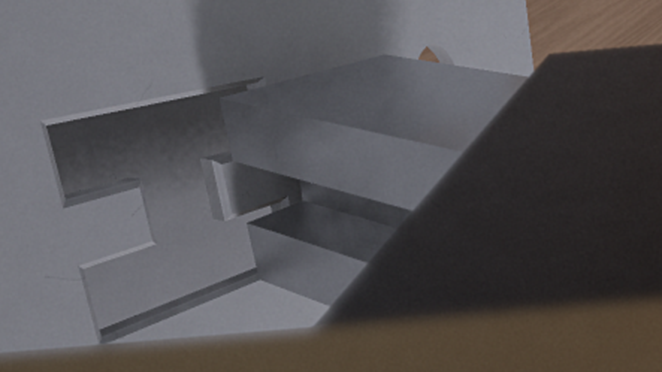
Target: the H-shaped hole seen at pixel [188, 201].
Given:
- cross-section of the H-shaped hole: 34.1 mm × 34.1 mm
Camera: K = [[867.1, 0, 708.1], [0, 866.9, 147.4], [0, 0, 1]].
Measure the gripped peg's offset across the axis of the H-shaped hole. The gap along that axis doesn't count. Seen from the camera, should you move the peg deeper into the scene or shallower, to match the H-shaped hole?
Shallower
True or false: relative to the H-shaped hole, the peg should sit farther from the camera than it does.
False
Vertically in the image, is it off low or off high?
High
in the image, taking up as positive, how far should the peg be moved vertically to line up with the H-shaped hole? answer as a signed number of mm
-10 mm
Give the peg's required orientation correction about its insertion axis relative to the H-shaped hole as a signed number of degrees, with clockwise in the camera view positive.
4°
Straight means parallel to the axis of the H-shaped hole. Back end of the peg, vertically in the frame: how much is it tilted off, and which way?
6°, down
